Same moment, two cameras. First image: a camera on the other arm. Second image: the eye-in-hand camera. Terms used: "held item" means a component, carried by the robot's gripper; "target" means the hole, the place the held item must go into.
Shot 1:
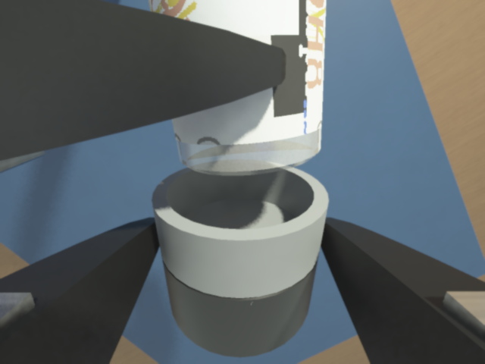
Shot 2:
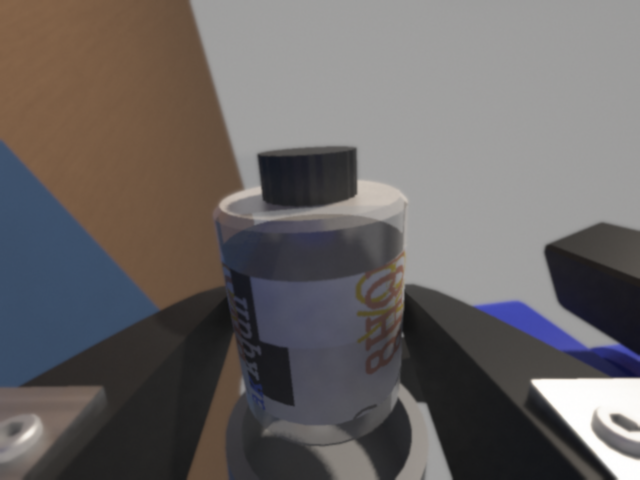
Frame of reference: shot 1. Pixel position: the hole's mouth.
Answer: [240, 186]
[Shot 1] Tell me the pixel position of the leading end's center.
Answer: [249, 153]
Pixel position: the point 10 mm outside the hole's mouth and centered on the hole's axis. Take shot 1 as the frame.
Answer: [240, 163]
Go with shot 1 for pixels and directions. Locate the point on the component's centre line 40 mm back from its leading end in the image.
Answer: [239, 36]
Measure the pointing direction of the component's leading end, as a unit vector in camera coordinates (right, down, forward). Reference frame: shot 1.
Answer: [0.09, 0.93, 0.37]
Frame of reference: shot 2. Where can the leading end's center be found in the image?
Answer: [322, 377]
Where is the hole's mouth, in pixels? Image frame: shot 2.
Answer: [326, 416]
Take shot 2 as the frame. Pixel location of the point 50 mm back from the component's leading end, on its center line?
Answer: [313, 247]
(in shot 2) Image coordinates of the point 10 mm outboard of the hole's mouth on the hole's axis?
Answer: [326, 393]
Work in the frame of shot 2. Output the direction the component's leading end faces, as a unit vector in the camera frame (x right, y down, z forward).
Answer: [0.06, 0.93, 0.35]
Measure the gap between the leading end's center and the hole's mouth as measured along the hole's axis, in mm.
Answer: 14 mm
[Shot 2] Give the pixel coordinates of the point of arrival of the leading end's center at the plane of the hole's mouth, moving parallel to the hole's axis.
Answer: [322, 408]
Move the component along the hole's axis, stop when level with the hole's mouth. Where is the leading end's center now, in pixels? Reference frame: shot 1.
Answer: [248, 185]
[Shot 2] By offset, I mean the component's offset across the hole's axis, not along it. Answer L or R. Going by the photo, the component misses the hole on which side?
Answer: L
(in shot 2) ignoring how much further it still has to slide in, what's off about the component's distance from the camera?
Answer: it's too far
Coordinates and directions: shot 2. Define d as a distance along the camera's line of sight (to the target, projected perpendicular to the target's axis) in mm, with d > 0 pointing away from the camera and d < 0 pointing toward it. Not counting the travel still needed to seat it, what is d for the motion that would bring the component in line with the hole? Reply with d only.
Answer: -3
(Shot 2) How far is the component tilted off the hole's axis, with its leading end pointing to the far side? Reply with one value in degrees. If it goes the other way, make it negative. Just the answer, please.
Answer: 5
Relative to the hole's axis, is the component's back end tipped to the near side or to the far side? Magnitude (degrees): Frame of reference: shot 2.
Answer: near side, 5 degrees
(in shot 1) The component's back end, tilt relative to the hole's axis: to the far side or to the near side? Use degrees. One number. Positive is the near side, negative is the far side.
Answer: -3
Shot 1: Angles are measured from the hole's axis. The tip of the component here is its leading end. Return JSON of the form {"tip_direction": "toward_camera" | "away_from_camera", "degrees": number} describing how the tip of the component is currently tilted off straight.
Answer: {"tip_direction": "toward_camera", "degrees": 3}
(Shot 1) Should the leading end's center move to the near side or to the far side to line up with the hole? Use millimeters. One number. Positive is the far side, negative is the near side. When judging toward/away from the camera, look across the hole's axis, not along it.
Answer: -1
